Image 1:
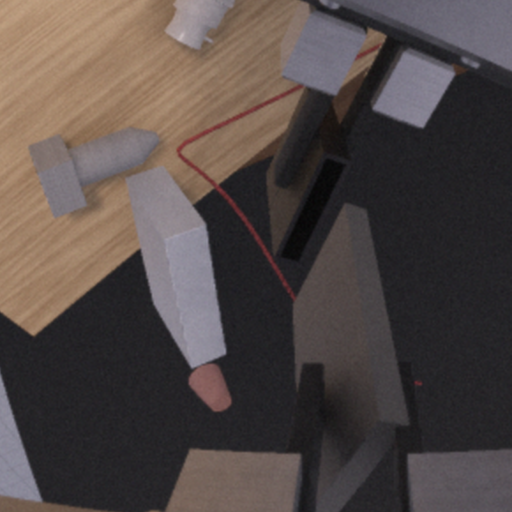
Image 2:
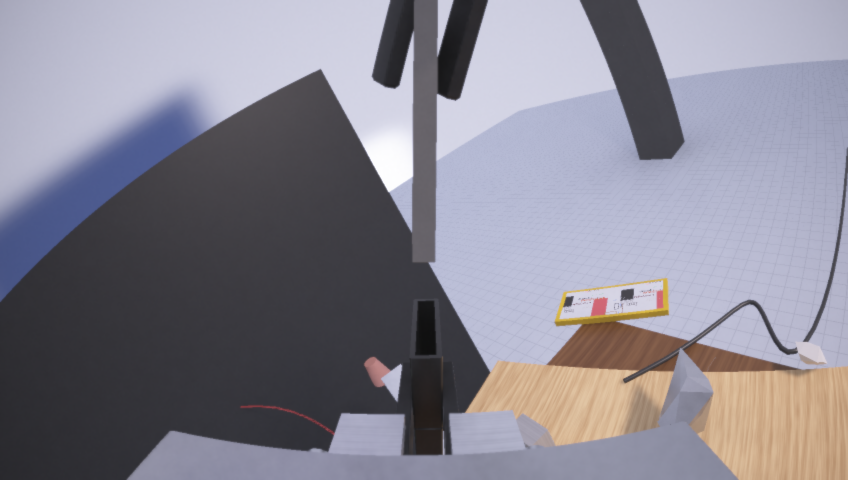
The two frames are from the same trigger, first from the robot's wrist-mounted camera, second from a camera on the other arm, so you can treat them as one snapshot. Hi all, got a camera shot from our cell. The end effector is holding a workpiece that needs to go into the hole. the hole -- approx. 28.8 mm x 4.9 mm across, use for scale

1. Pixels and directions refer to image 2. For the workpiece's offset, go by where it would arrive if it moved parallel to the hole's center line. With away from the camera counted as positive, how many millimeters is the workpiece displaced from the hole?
-2.4 mm
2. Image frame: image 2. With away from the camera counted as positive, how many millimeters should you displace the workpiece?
2.4 mm
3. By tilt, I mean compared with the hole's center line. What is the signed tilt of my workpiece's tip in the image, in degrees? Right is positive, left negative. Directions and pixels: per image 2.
-2°
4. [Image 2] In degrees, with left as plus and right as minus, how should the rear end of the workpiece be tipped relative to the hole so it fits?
+2°
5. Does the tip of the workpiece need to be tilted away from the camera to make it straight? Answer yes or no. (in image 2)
yes
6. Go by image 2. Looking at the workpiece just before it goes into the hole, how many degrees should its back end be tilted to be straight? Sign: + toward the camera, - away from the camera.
+4°
